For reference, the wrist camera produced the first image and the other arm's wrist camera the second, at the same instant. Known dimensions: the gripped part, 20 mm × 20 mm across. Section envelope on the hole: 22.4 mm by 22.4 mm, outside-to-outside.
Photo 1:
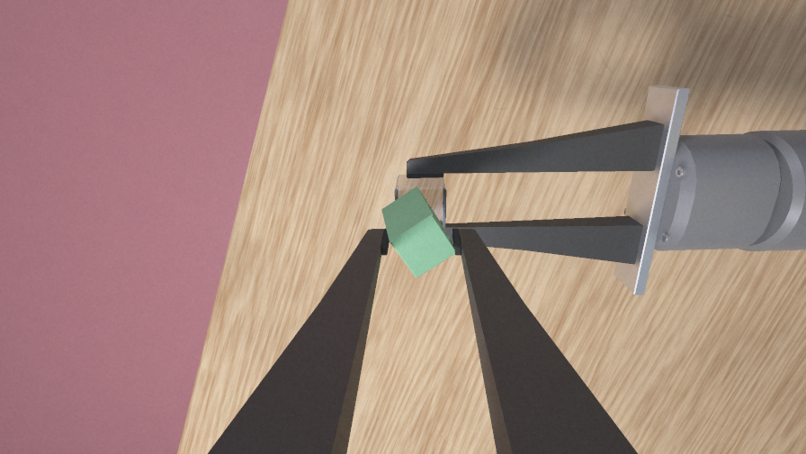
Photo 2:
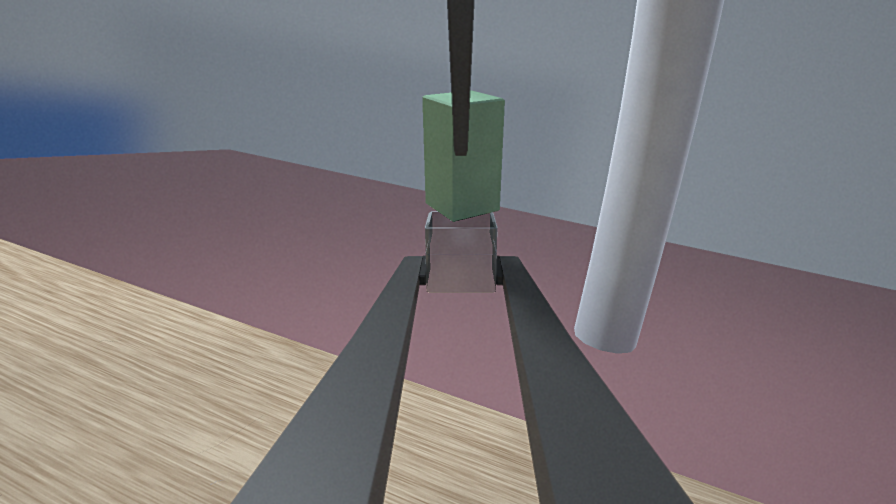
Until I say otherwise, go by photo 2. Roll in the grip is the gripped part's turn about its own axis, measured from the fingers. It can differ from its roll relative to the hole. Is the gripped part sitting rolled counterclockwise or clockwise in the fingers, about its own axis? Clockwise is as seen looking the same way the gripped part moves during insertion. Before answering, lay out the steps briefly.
Across its tip, its midline runs from (440, 213) to (483, 203)
Square in the fingers, that would run from (436, 207) to (487, 207)
So it's rolled about 32° counterclockwise
Answer: Counterclockwise

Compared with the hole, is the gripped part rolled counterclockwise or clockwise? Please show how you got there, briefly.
Across its tip, its midline runs from (440, 213) to (483, 203)
Matched to the hole, that would run from (436, 207) to (487, 207)
So it's rolled about 32° counterclockwise
Answer: Counterclockwise

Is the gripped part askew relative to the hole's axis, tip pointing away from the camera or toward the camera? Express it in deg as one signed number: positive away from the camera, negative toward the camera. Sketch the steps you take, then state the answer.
Tip at (462, 207)
10 mm back along its center line: (462, 182)
If it were straight, that would be at (462, 181)
The difference has a component of 0.8 px toward the camera
At about 0.47 px/mm, that's 0.8 / 0.47 = 1.7 mm
Its tail end leans asin(1.7 / 10) = 10° that way, so its tip points away from the camera
Answer: 10

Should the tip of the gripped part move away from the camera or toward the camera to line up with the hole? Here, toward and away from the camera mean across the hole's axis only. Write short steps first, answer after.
Photo 2: tip at (462, 207), hole at (461, 218)
Photo 1: tip at (410, 213), hole at (420, 212)
Let g be the gap along the axis, d the offset away from photo 2's camera, and s the offset to the right in photo 2
s ≈ 0.4 mm
In photo 2 it looks 4.1 mm out along the axis: 0.97 g + 0.24 d = 4.1
In photo 1 it looks -5.0 mm across the axis (right is positive): -1.0 d = -5.0
Solving: g = 3.0 mm, d = 5.0 mm
Answer: Toward

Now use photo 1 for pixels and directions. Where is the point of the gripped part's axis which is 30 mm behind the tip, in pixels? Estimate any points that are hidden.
(420, 238)

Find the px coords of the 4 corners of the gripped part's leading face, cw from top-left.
(383, 209), (416, 187), (436, 218), (404, 238)

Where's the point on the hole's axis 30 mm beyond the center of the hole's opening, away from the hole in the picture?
(420, 236)

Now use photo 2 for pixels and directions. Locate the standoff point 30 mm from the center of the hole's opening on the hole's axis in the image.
(460, 134)

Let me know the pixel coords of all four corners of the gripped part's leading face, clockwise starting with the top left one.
(427, 204), (469, 195), (497, 211), (453, 222)

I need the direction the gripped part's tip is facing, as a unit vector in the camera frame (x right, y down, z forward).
[0.01, 0.89, 0.46]

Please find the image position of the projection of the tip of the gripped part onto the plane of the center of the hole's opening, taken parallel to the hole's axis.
(462, 215)

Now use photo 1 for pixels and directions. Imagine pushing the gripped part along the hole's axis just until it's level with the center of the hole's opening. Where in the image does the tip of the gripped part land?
(410, 211)

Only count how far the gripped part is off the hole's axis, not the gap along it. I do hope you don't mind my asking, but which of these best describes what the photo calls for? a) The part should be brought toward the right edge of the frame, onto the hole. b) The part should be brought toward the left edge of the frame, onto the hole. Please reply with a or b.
a

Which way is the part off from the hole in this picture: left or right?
left
